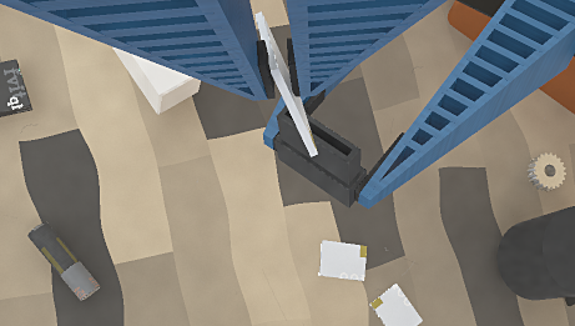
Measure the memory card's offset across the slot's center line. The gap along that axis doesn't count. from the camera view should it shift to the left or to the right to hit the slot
to the right
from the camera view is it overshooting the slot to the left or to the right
to the left
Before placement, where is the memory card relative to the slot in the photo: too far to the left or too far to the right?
It's too far to the left.
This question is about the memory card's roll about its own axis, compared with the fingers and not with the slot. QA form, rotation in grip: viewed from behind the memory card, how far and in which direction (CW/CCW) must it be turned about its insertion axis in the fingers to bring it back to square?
10° CW
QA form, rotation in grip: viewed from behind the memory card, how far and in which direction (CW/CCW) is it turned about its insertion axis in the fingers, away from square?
10° CCW
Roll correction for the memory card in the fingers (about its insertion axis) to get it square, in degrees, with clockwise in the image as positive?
10°
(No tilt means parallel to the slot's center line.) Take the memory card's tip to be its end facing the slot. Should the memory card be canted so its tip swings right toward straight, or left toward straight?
Left
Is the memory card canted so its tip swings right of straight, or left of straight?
Right
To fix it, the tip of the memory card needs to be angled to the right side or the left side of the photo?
It needs to be angled to the left side.
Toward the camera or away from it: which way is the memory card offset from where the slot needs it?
Toward
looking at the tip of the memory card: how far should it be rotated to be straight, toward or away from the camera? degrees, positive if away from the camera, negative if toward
+14°
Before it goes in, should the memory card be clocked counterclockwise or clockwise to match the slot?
counterclockwise
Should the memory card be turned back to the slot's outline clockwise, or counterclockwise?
counterclockwise
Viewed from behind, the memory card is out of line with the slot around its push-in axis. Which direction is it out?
Clockwise
